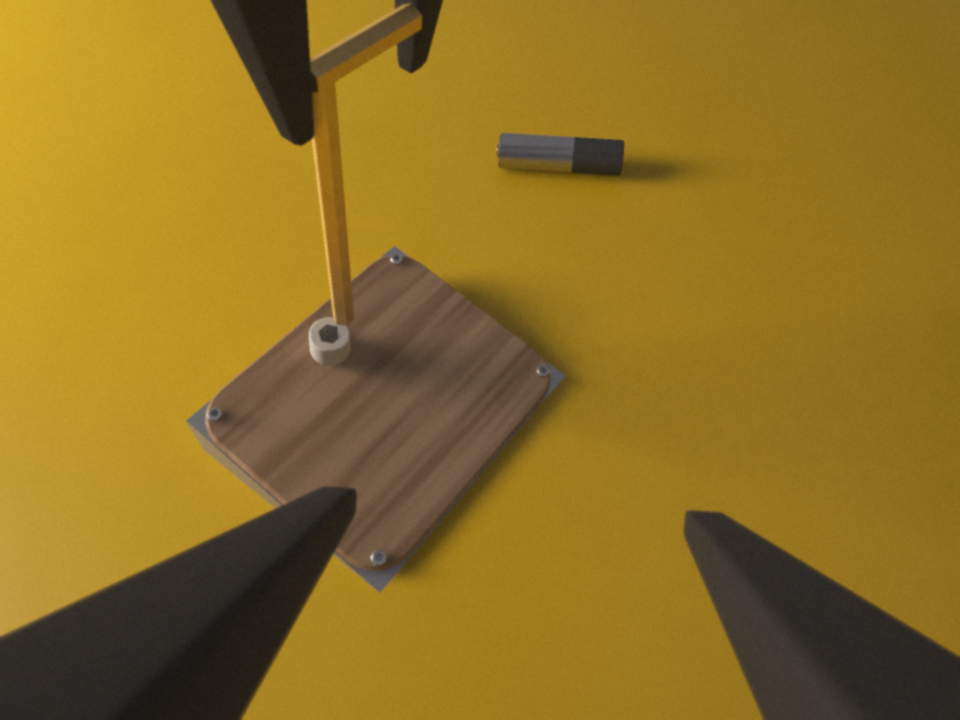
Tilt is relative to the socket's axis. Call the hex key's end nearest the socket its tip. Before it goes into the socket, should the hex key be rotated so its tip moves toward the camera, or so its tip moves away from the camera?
It should be rotated so its tip moves away from the camera.
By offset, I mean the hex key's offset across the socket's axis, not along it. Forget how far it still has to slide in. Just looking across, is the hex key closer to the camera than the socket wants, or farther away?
farther away
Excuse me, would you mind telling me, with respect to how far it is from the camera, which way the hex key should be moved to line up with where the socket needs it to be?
Nearer the camera
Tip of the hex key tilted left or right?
Right
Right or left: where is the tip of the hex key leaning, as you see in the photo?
right
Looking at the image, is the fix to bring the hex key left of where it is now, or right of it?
The fix is to bring it left.
